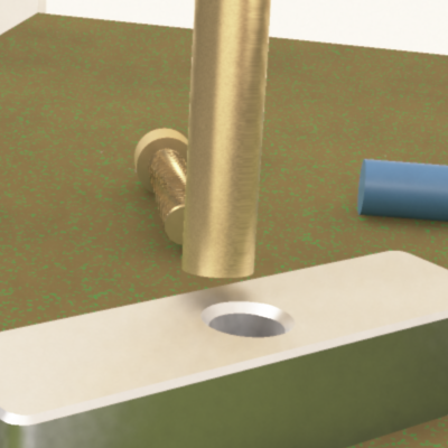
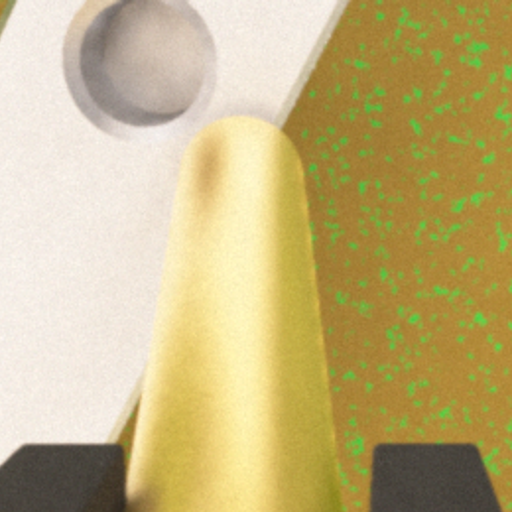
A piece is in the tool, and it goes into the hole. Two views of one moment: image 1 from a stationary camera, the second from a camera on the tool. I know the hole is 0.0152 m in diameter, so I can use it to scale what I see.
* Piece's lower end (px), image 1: (217, 270)
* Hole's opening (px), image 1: (247, 319)
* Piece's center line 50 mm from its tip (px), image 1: (231, 18)
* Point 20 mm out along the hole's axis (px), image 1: (256, 221)
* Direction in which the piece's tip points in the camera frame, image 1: [-0.05, 0.95, 0.31]
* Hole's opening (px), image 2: (140, 64)
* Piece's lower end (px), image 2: (241, 178)
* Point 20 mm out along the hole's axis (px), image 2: (114, 75)
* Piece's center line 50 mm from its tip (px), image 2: (238, 314)
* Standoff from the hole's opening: 3.8 mm
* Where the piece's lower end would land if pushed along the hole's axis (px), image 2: (244, 174)
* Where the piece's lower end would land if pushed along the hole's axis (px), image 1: (216, 287)
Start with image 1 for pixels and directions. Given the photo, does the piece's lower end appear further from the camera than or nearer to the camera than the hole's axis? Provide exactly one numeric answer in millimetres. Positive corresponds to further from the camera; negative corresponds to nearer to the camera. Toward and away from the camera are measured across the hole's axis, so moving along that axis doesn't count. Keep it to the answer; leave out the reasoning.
+16.3
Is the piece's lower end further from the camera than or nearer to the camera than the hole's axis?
Further
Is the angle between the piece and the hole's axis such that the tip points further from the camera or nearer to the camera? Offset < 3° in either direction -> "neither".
Nearer
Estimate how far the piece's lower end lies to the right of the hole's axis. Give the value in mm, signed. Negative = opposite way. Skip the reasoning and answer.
-6.9
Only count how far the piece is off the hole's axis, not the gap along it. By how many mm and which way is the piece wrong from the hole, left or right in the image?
6.9 mm left
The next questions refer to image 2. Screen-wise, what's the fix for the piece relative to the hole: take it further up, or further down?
Take it further up on the screen.
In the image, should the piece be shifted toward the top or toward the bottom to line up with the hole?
Toward the top
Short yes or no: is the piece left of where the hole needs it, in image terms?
No
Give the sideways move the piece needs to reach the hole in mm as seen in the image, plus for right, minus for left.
-12.0 mm
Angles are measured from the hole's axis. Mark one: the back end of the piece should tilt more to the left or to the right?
left
